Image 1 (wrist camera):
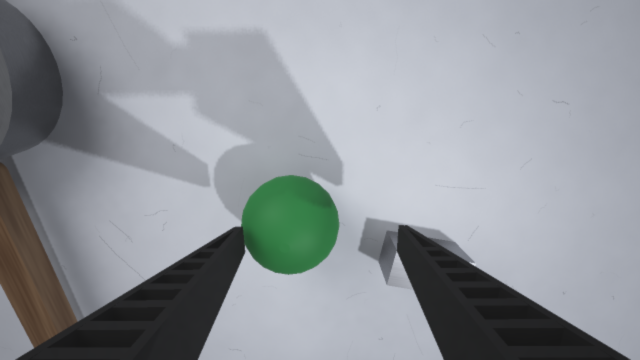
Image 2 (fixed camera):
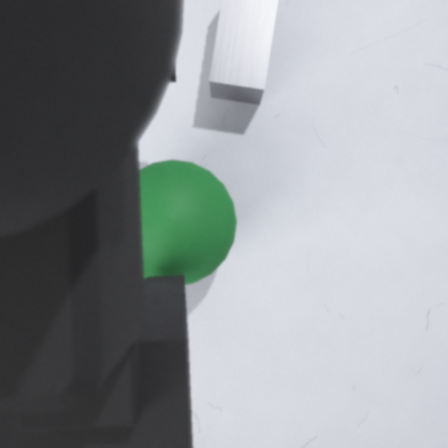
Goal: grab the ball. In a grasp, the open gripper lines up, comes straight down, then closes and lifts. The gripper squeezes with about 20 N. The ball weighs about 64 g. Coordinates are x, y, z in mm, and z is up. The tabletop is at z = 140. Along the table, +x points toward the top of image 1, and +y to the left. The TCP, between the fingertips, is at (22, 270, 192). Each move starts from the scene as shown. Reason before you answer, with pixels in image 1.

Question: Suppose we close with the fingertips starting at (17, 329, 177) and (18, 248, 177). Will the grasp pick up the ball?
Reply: Open fingertips: (220, 233) and (358, 232)
Their height above the table: 37 mm
Way in: clear.
The fingers overlap it by 22 mm from their tips.
Width at the pads: 56 mm
Once gripped, the pads press on it about 10° from head-on.
Weight: about 64 g
Center of mass: (291, 223), 3 mm horizontally from the middle of where it's gripped
The pads can hold that.
Answer: Yes.

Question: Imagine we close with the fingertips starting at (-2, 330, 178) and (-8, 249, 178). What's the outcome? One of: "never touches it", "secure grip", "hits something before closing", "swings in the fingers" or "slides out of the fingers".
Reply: Open fingertips: (221, 263) and (355, 272)
Their height above the table: 38 mm
Way in: clear.
The fingers overlap it by 15 mm from their tips.
They meet a corner or a slope.
That's too steep for friction to hold.
Answer: slides out of the fingers

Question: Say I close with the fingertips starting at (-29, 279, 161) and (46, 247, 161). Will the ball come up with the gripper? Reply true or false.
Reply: Open fingertips: (308, 284) and (357, 180)
Their height above the table: 21 mm
Way in: clear.
The fingers overlap it by 29 mm from their tips.
They meet a corner or a slope.
That's too steep for friction to hold.
Answer: false

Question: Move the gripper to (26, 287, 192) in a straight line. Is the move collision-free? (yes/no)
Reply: Path of the gripper's tip: (320, 238) to (288, 232)
Height above the table: 52 mm to 52 mm
Nothing is in the way.
Answer: yes

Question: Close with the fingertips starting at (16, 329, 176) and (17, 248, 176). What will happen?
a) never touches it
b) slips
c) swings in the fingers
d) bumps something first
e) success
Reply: Open fingertips: (221, 234) and (358, 233)
Their height above the table: 36 mm
Way in: clear.
The fingers overlap it by 23 mm from their tips.
Width at the pads: 56 mm
Once gripped, the pads press on it about 10° from head-on.
Weight: about 64 g
Center of mass: (291, 223), 4 mm horizontally from the middle of where it's gripped
The pads can hold that.
Answer: e

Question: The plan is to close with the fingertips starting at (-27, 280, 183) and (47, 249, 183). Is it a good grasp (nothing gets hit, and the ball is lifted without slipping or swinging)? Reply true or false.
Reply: Open fingertips: (303, 304) and (359, 187)
Their height above the table: 43 mm
Way in: clear.
The fingers overlap it by 10 mm from their tips.
They meet a corner or a slope.
That's too steep for friction to hold.
Answer: false
